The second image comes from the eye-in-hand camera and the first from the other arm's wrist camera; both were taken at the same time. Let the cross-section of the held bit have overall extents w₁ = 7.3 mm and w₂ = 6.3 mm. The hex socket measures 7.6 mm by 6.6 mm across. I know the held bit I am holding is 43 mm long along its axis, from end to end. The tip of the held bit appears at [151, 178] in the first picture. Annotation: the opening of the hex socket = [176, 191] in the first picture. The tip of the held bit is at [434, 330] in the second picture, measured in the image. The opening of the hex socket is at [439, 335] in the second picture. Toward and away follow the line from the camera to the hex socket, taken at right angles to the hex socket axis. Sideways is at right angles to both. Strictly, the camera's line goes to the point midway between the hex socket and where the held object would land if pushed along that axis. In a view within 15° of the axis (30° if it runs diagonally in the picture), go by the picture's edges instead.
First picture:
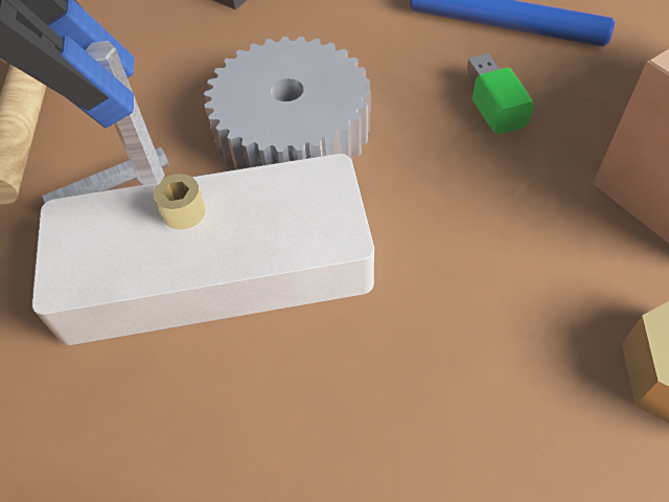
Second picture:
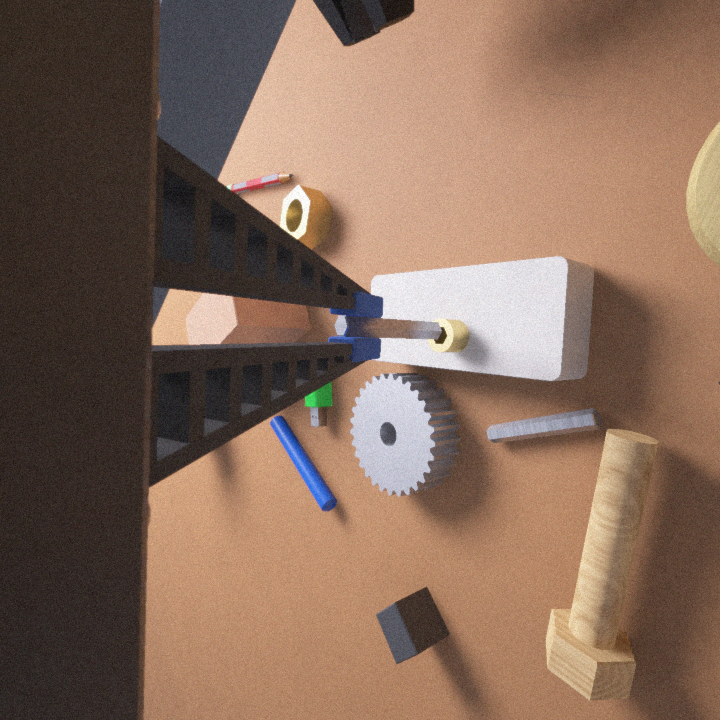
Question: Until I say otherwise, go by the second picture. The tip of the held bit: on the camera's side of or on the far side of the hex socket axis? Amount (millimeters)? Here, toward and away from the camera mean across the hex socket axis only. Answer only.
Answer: 4.6 mm to the camera's side

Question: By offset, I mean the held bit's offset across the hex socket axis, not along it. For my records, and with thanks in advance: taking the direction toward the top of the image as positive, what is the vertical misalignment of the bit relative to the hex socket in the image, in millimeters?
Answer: +1.6 mm

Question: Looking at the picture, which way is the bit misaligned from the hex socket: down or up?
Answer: Up

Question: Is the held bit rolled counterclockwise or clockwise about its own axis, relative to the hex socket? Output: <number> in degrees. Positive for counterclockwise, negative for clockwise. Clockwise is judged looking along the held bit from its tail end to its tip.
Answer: -1
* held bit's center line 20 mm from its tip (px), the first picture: [129, 125]
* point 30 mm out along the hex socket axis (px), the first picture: [146, 112]
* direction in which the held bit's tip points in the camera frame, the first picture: [0.04, 0.55, 0.83]
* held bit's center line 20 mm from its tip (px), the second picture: [395, 328]
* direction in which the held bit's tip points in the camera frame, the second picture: [0.77, 0.00, 0.63]
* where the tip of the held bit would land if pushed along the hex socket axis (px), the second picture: [449, 331]
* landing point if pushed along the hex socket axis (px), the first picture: [159, 198]

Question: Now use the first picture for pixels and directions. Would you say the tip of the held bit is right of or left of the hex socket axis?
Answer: left

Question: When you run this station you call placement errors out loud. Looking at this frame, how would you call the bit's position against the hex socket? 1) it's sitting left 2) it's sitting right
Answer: 1
